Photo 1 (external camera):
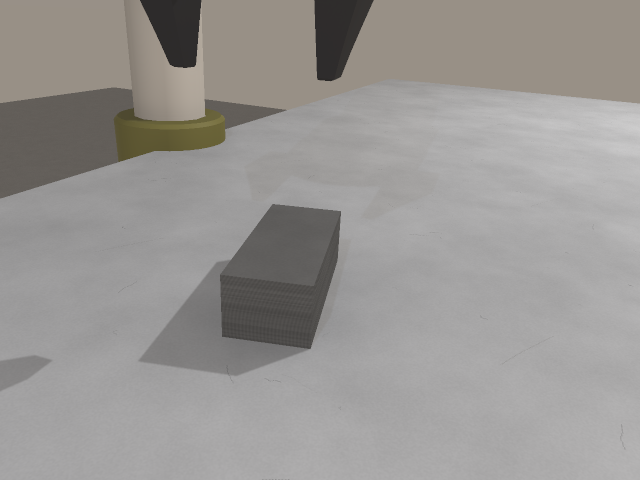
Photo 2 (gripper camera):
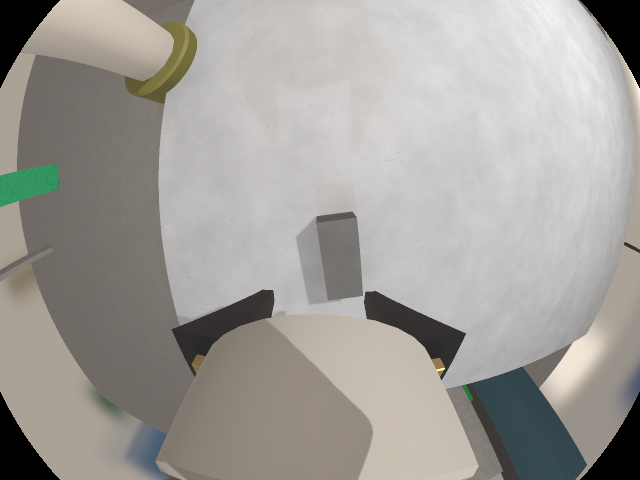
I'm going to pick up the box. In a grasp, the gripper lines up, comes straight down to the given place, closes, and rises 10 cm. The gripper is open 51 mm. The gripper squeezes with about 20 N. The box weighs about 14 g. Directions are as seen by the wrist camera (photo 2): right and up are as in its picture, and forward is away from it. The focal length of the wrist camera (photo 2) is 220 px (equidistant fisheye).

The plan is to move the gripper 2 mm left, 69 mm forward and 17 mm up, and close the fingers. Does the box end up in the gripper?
No

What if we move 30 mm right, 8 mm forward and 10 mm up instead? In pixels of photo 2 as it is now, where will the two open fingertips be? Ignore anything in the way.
(326, 276) and (408, 275)

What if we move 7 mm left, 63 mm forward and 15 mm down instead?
(281, 294) and (341, 295)

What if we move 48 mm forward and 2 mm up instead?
(286, 277) and (352, 278)

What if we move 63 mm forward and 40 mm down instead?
(290, 321) and (348, 322)

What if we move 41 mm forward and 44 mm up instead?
(284, 222) and (354, 223)

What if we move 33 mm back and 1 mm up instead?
(258, 313) and (379, 314)

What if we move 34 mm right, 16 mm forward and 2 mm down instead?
(333, 292) and (409, 290)

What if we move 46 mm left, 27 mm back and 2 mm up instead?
(177, 298) and (272, 308)
